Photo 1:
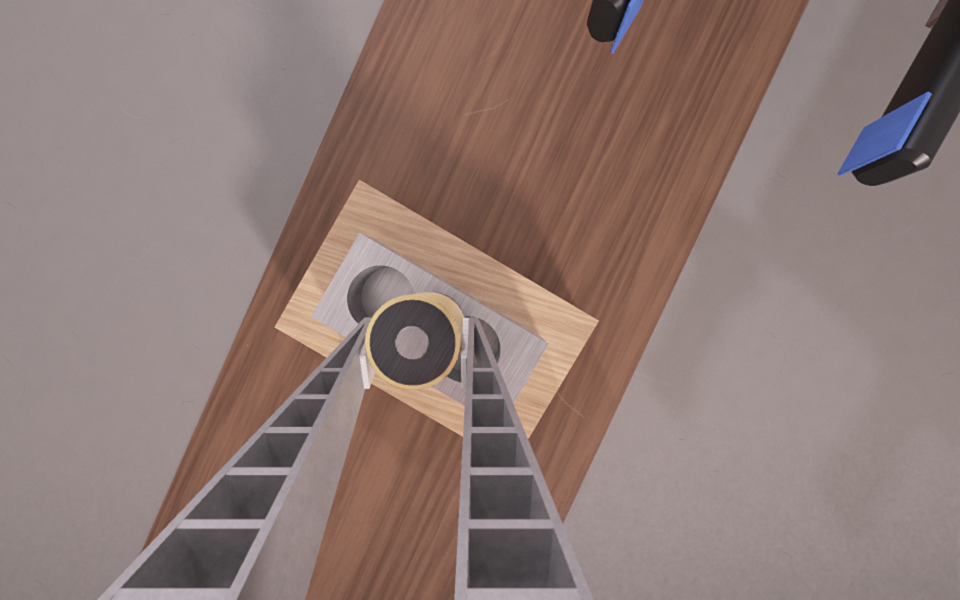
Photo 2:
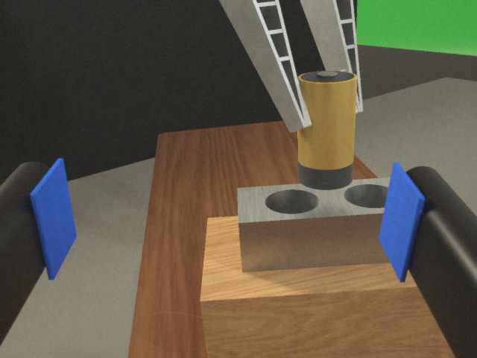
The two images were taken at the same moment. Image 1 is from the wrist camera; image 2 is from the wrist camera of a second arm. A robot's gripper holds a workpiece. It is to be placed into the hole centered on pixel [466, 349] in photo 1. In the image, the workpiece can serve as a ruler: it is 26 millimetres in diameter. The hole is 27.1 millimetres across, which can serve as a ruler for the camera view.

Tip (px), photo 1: (432, 326)
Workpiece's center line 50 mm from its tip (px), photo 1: (412, 342)
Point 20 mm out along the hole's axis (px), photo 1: (465, 357)
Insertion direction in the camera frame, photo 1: [0.00, -0.03, 1.00]
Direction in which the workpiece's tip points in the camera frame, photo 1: [0.01, -0.03, 1.00]
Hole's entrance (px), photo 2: (291, 201)
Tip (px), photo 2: (325, 179)
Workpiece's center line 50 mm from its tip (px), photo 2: (327, 76)
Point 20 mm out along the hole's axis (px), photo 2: (290, 164)
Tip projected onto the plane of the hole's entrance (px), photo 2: (324, 201)
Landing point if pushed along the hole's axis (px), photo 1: (435, 323)

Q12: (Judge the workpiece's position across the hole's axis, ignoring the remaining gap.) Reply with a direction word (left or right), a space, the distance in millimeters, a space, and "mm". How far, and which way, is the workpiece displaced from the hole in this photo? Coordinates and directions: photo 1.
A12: left 13 mm

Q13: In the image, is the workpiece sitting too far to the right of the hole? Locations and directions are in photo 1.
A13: No

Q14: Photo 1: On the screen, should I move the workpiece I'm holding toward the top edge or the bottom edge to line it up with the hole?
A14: bottom

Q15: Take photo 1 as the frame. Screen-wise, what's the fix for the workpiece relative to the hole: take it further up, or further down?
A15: Take it further down on the screen.

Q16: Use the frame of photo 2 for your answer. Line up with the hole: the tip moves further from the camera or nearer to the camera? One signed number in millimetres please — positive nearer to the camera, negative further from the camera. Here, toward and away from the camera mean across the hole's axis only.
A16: 0
